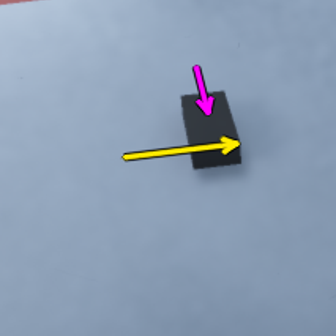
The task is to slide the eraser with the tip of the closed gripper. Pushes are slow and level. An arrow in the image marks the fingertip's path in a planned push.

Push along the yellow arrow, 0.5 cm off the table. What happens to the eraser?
It slides, and turns counterclockwise by about 45° (seen from above).
